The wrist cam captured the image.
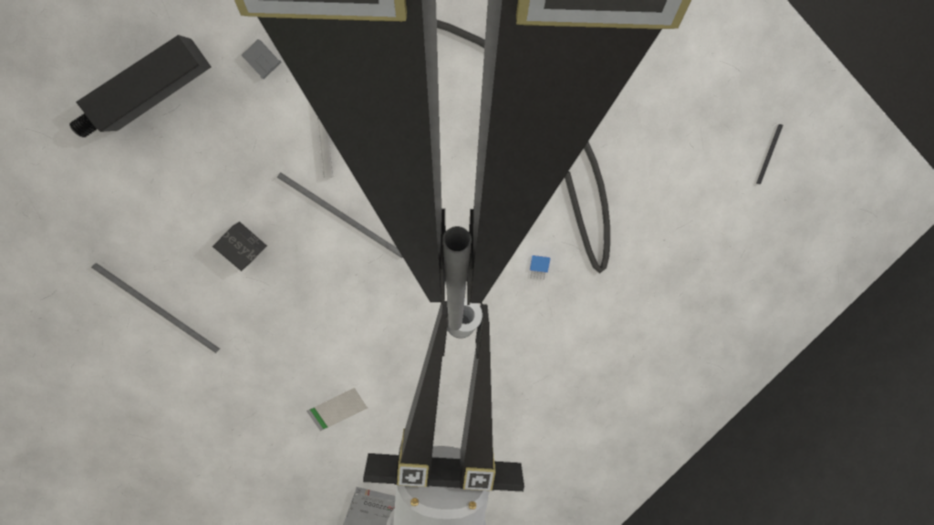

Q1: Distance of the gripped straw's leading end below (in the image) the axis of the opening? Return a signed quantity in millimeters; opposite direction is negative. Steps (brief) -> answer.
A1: Tip at (455, 324), opening at (465, 314)
Gap along the axis ≈ 9.6 mm
Pushed straight in, it lands at (454, 326)
Its miss has a component of 12.0 px down in the image
Scale that way ≈ 1.98 px/mm
Offset = 12.0 / 1.98 = 6.1 mm
Answer: 6.1

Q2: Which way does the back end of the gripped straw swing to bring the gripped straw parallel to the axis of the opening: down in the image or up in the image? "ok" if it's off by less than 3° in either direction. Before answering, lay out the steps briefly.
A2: Tip at (455, 324)
50 mm back along its center line: (455, 306)
If it were straight, that would be at (463, 306)
The difference has a component of 0.4 px down in the image
At about 2.55 px/mm, that's 0.4 / 2.55 = 0.2 mm
Its back end leans asin(0.2 / 50) = 0° that way
Answer: ok

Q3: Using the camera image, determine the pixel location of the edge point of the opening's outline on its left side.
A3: (456, 314)

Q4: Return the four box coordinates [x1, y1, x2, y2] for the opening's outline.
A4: [456, 305, 474, 324]

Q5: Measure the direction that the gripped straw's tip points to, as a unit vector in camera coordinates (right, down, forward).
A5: [-0.02, 0.25, 0.97]

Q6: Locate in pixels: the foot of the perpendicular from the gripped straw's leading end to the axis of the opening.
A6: (467, 311)
